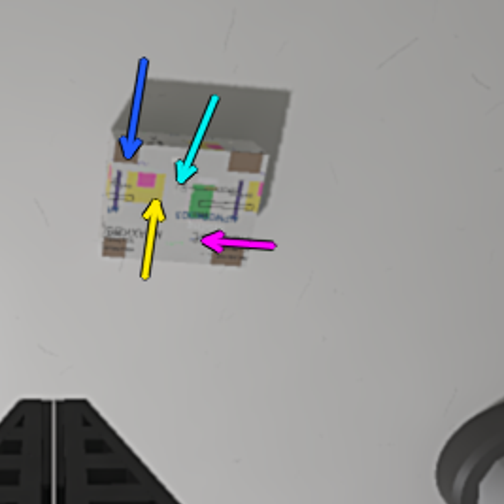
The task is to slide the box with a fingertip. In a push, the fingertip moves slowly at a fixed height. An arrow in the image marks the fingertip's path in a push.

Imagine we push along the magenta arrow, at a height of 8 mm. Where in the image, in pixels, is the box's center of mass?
[178, 197]

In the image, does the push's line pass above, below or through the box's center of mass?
Below it

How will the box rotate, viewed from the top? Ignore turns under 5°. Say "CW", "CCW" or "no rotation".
CW
